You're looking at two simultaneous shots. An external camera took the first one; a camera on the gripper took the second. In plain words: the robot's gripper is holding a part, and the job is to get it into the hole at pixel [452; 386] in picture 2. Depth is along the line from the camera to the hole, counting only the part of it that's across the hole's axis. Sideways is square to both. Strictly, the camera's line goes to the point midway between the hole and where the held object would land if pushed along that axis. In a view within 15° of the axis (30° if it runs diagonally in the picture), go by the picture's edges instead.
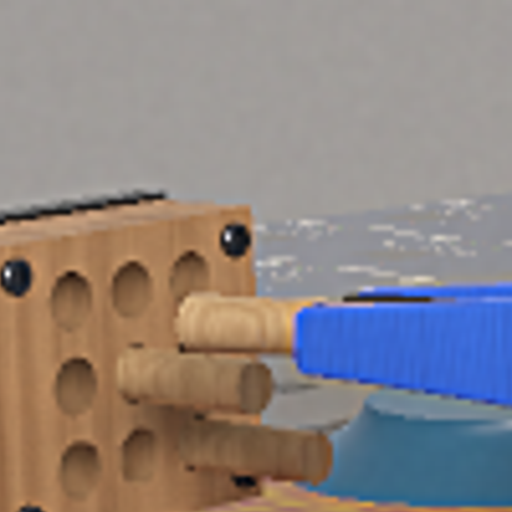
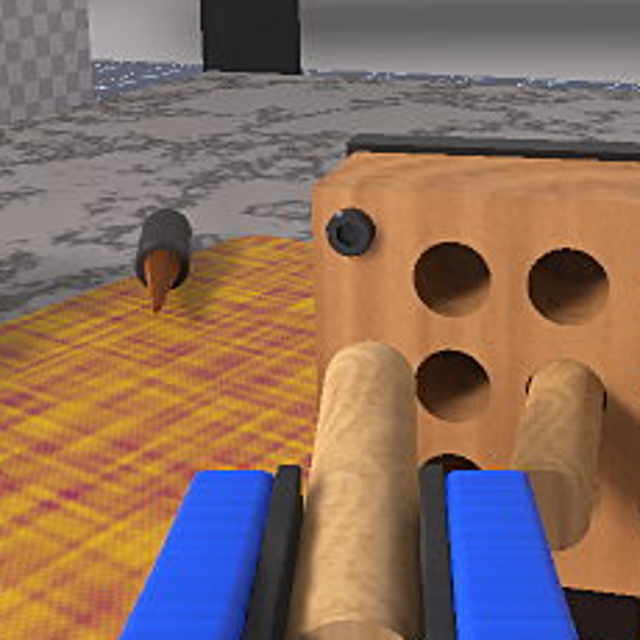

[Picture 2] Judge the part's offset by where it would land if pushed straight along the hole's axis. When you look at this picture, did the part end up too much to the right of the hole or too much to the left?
left

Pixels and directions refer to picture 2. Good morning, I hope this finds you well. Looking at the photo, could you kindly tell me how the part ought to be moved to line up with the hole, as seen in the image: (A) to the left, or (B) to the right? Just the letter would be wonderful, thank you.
B

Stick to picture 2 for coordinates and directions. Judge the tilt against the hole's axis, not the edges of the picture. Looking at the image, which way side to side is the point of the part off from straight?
Left

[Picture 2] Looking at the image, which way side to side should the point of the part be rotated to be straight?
Right

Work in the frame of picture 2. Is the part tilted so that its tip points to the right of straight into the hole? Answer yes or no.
no

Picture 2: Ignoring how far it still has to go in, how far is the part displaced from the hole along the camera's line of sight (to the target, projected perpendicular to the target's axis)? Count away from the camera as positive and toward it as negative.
-11.3 mm
